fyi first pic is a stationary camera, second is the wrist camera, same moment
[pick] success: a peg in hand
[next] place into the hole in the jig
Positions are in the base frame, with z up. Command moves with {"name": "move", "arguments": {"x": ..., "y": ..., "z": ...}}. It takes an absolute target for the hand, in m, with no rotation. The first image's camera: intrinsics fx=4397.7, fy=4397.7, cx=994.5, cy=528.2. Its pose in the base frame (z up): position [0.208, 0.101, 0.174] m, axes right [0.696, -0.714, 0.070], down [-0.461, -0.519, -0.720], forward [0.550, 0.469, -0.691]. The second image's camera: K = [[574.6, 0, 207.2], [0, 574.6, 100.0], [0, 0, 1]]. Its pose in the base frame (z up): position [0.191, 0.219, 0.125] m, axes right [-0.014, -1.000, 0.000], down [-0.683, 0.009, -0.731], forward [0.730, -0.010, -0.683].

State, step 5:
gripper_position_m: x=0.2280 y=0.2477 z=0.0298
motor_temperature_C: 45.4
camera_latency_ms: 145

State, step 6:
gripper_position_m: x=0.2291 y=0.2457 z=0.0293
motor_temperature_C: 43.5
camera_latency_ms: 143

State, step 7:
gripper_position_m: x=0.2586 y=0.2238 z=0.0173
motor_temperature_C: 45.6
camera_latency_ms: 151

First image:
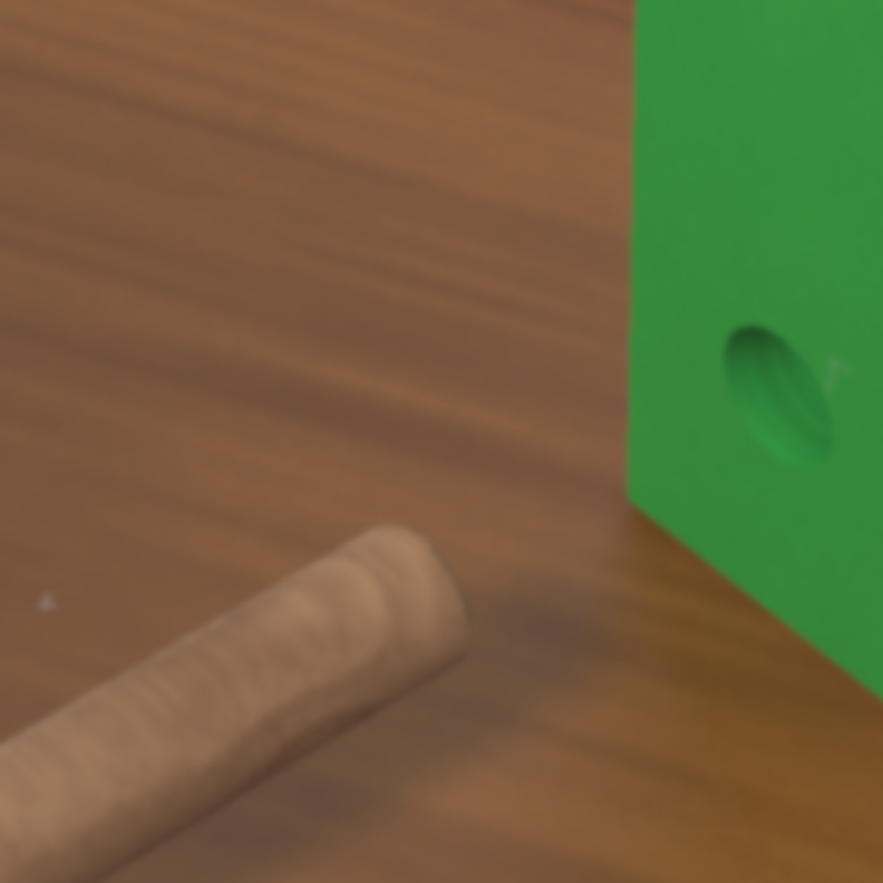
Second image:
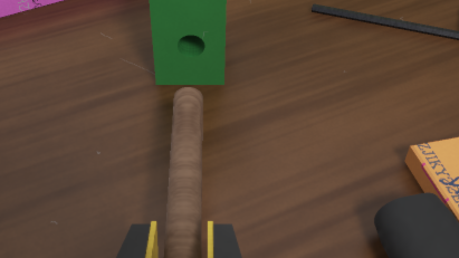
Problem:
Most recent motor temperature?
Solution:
45.6 C
